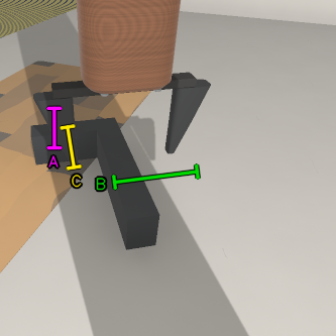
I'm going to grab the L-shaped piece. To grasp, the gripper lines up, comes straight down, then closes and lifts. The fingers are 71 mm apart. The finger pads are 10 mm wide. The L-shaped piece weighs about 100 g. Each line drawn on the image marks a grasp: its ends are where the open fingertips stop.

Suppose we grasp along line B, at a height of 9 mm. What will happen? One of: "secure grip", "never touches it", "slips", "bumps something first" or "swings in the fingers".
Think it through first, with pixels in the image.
Open fingertips: [114, 182] and [197, 171]
Way in: a finger hits the L-shaped piece at [115, 164].
Answer: bumps something first
